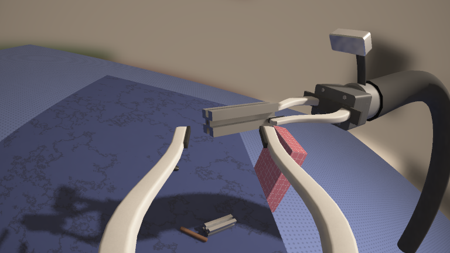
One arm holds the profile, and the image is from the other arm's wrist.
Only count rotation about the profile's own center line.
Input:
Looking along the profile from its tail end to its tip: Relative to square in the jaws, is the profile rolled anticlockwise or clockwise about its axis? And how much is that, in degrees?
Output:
Clockwise, 12°

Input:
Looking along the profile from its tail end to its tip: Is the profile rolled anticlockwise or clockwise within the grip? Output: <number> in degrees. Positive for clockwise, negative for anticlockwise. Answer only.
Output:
12

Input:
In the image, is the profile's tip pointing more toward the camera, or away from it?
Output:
Toward

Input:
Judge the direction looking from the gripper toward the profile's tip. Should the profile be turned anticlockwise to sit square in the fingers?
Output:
Yes
